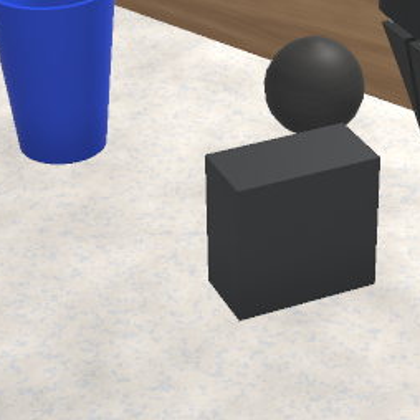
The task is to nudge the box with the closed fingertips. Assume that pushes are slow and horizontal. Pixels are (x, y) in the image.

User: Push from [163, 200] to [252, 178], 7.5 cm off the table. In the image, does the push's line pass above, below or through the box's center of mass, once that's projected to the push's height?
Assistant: Through it

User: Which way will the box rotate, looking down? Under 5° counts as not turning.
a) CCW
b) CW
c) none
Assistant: c
